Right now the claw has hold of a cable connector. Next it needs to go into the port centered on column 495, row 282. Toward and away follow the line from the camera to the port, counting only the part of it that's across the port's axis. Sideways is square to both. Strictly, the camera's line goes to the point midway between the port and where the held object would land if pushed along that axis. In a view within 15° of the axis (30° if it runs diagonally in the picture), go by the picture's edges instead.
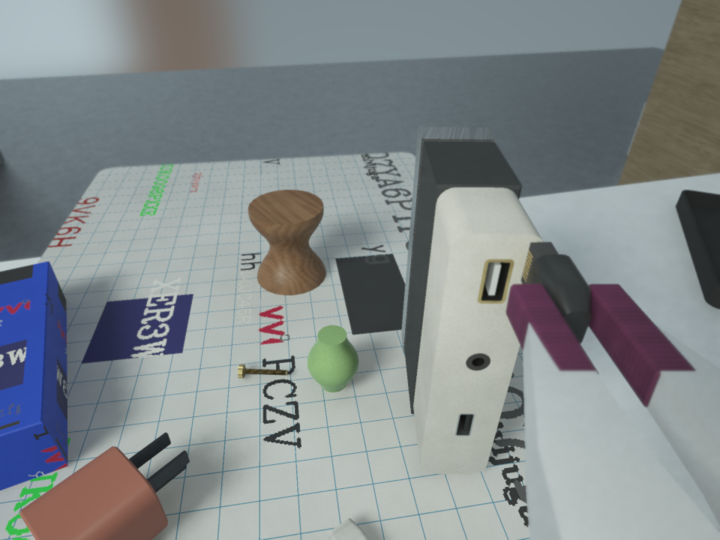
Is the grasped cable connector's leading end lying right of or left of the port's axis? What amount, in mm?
12.7 mm right
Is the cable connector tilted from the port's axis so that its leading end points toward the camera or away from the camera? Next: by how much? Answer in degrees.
2° toward
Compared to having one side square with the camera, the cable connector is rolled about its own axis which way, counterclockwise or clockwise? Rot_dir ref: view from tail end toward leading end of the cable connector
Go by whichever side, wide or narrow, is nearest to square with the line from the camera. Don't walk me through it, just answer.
Clockwise
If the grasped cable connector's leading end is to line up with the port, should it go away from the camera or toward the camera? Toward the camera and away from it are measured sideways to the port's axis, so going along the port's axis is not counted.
Away
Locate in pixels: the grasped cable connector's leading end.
(535, 261)
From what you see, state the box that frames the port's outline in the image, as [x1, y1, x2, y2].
[480, 262, 510, 301]
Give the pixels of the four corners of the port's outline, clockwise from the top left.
(488, 262), (510, 262), (501, 301), (480, 300)
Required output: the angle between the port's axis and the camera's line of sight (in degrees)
39
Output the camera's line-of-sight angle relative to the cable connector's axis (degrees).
41
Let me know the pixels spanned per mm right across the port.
3.4
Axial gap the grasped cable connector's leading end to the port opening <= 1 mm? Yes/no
Yes
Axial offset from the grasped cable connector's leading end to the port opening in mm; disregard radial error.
0.4 mm
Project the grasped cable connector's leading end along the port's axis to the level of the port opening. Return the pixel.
(535, 260)
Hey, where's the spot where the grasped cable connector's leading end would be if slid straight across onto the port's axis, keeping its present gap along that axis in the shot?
(495, 282)
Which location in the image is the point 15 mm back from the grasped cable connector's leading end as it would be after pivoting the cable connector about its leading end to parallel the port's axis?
(552, 293)
